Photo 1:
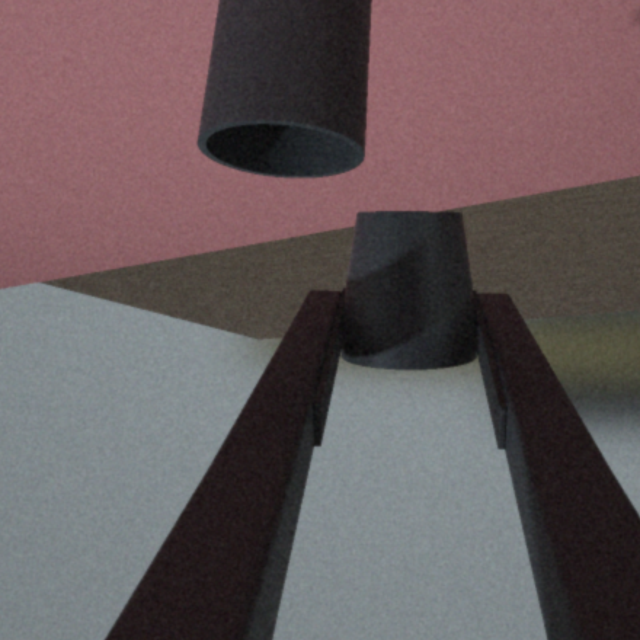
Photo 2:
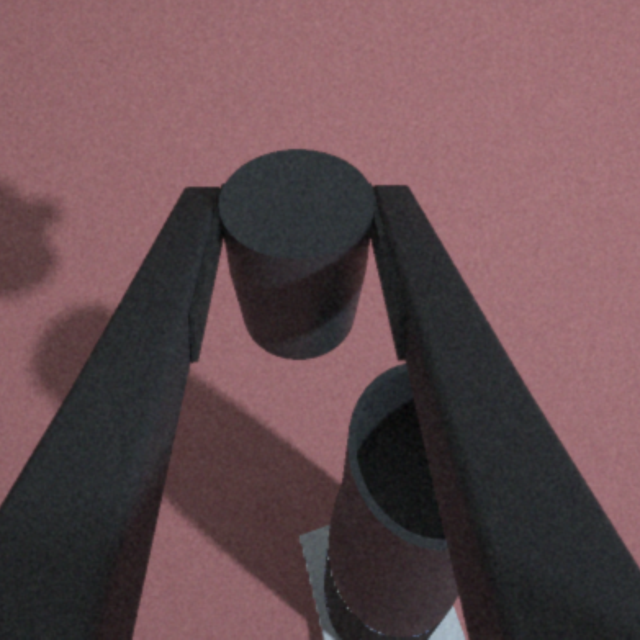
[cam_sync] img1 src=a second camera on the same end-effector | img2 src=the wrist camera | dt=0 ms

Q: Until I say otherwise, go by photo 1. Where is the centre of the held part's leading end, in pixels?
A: (409, 212)

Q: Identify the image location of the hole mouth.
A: (282, 152)

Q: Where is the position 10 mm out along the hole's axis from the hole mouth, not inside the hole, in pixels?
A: (277, 212)

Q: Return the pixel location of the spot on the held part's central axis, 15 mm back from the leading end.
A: (409, 292)

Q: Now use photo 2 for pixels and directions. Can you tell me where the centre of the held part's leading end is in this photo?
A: (299, 309)

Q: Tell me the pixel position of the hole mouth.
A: (430, 447)

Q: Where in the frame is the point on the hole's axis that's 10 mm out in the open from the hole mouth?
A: (438, 425)

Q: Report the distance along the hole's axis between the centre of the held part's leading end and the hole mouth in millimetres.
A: 4 mm

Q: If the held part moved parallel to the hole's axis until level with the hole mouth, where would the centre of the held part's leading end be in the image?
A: (299, 319)

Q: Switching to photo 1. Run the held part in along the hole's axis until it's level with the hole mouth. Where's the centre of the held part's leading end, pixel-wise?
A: (409, 192)

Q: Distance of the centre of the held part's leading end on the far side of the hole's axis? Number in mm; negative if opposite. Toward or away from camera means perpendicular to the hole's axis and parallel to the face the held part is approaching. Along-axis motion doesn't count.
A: 19

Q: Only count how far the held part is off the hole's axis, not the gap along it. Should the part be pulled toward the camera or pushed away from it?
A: pulled

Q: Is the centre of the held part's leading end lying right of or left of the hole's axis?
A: Right

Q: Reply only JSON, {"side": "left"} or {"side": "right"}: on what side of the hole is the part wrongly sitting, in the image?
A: {"side": "right"}

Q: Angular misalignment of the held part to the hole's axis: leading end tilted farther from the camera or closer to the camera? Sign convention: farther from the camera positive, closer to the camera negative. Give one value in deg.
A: -13

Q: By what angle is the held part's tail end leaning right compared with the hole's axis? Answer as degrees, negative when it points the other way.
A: 2

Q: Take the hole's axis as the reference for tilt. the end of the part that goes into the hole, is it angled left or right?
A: left

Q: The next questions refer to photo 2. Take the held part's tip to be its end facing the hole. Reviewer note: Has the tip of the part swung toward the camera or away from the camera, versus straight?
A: The tip has swung 13° toward the camera.

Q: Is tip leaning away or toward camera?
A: toward
